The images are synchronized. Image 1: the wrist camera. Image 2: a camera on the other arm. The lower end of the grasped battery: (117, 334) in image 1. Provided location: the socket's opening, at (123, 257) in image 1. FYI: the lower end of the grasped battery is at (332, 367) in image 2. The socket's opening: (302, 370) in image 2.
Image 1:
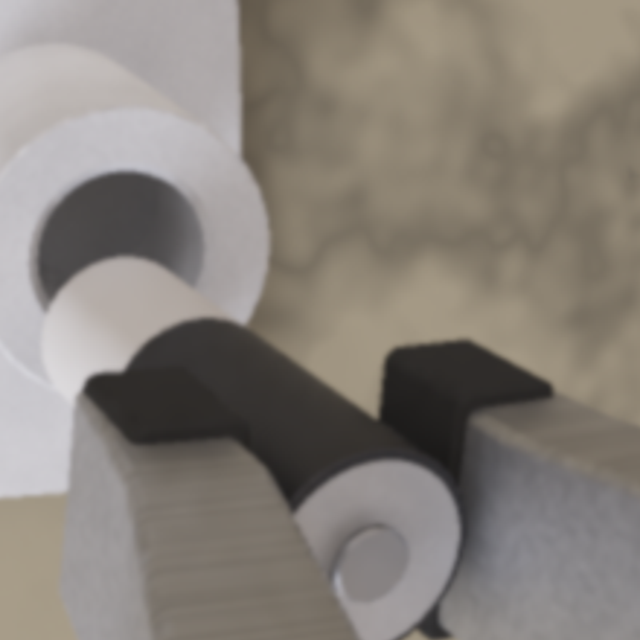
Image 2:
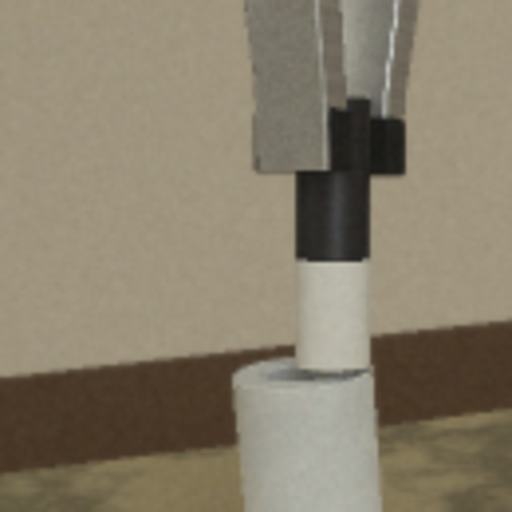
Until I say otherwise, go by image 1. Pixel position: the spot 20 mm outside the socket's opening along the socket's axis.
(155, 303)
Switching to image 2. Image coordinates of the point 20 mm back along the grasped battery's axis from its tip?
(332, 285)
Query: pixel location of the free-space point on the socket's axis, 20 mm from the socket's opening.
(296, 290)
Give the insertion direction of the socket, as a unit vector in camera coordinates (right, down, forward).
[0.04, 0.98, 0.21]
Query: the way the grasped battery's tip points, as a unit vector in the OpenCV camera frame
[-0.01, 1.00, 0.08]
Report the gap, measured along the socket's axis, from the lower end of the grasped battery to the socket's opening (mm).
1
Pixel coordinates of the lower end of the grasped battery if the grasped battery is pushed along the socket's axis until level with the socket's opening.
(332, 373)
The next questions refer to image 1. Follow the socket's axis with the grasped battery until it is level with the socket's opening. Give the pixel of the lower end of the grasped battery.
(115, 331)
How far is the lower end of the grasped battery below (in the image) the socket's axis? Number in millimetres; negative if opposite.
9
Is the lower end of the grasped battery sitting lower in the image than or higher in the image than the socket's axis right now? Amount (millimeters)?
9 mm lower
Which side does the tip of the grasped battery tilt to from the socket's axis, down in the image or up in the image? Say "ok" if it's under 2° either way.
ok
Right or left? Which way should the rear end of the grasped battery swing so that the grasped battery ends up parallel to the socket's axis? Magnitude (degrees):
8.3° left
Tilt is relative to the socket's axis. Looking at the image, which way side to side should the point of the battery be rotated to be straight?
Right
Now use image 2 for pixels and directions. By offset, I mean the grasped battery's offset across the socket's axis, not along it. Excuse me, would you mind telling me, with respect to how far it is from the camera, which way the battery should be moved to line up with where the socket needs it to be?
Farther from the camera
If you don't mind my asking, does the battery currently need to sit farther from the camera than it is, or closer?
farther
